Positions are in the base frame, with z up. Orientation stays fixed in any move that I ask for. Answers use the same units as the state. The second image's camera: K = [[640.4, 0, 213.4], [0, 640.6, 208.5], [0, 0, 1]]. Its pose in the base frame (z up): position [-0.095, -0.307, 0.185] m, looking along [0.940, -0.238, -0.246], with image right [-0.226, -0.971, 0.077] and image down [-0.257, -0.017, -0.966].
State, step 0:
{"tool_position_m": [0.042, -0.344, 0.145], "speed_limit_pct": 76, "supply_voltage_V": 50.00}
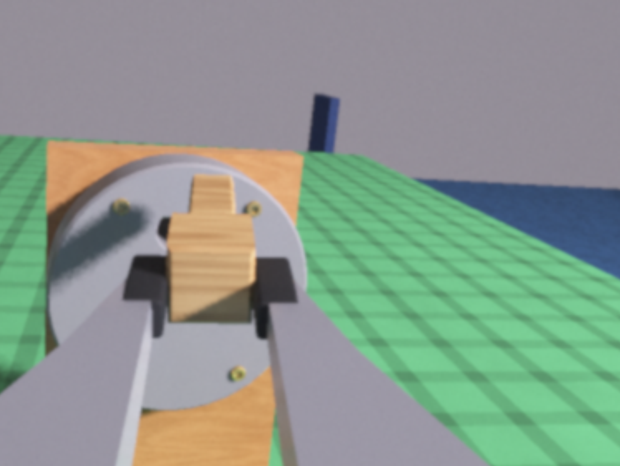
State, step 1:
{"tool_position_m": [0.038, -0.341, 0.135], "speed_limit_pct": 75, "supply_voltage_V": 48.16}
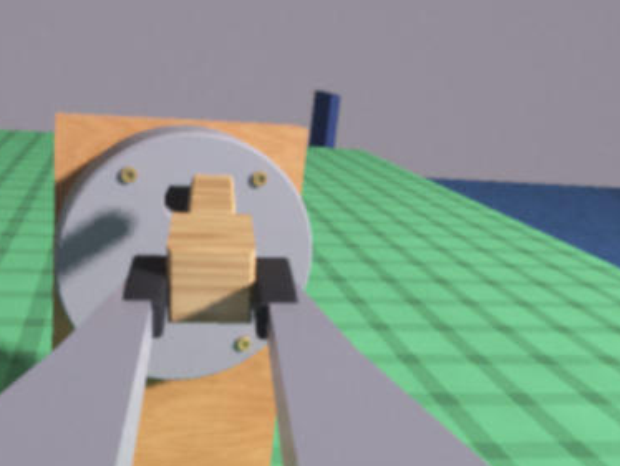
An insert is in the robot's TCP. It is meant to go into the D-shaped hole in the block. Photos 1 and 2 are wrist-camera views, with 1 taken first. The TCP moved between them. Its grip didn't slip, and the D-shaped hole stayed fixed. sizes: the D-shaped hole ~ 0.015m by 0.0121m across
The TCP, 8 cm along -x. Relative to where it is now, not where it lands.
[-0.080, 0.000, 0.000]
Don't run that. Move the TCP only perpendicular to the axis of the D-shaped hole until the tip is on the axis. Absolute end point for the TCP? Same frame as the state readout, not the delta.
[0.038, -0.338, 0.124]
